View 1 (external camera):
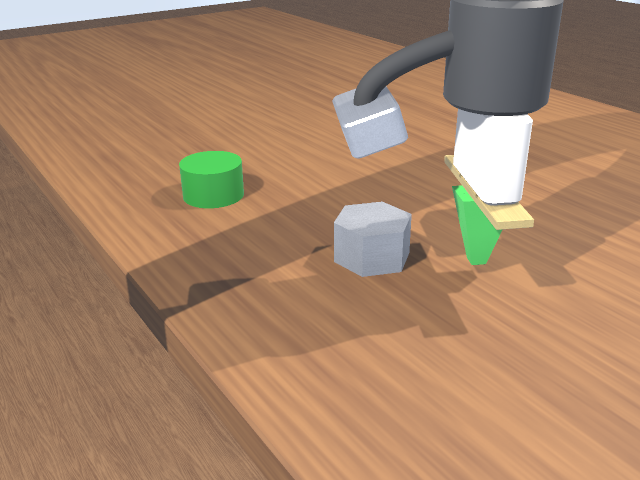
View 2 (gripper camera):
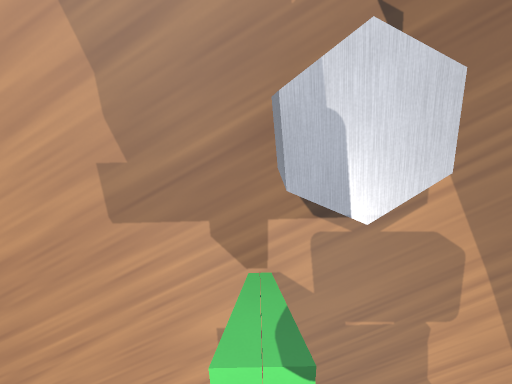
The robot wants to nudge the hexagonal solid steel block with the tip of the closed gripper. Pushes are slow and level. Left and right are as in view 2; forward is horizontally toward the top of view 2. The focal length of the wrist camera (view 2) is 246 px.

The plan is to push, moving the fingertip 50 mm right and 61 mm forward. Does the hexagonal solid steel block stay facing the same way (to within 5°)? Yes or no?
No

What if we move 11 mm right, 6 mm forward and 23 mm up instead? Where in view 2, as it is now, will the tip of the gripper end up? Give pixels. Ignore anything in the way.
[289, 309]
